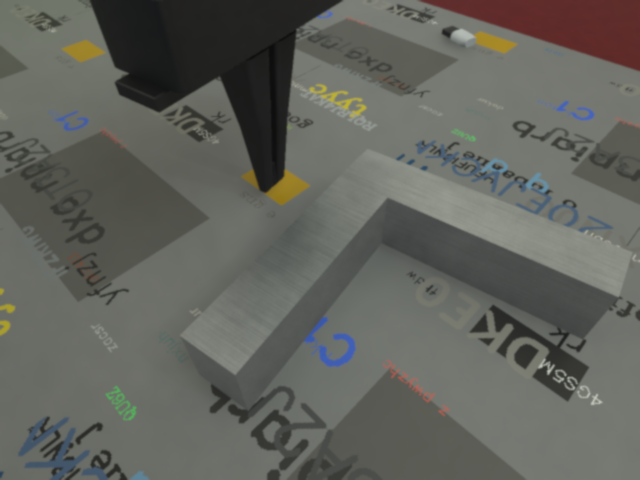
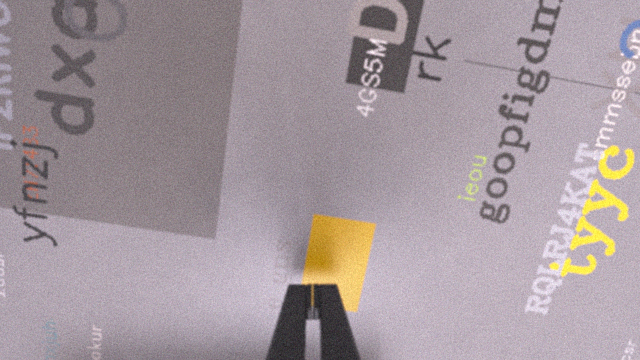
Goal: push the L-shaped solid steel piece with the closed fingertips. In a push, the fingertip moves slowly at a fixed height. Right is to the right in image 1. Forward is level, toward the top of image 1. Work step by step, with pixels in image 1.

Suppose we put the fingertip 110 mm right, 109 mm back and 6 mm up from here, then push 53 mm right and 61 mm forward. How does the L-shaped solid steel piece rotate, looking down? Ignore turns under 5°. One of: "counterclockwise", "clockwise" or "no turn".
Center of mass: (392, 255)
Path: (529, 352) to (600, 236)
Looking along the push, its line passes 69 mm right of the center of mass.
Pushing on the right turns it counterclockwise.
Answer: counterclockwise
